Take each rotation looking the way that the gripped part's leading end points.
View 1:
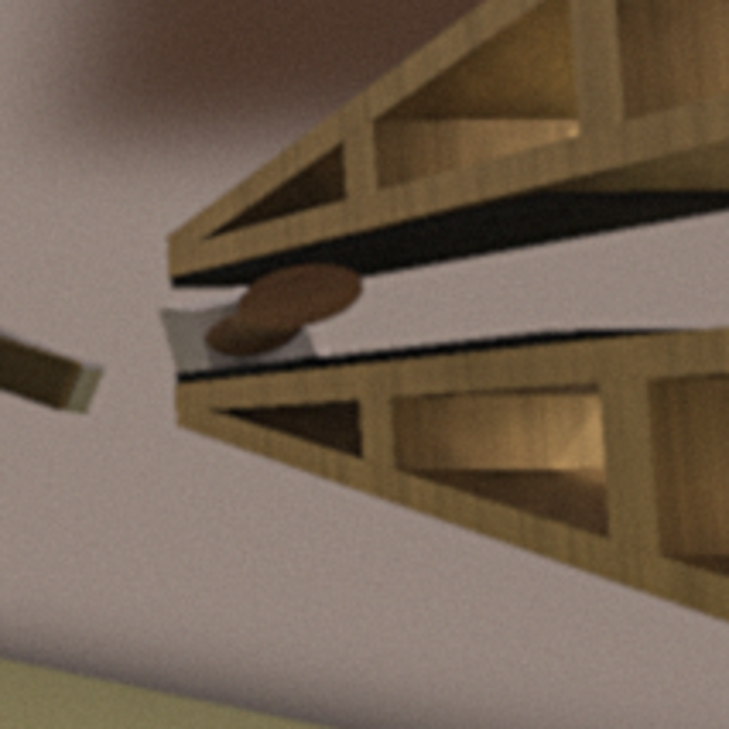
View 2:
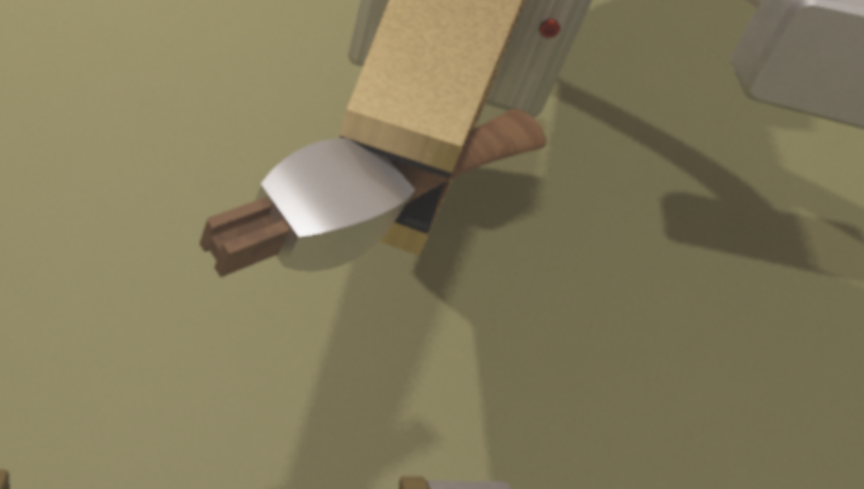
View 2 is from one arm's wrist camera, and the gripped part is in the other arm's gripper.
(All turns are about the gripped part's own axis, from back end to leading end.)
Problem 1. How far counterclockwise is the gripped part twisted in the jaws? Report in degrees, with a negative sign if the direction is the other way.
11.4
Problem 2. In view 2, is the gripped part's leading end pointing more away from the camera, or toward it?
toward
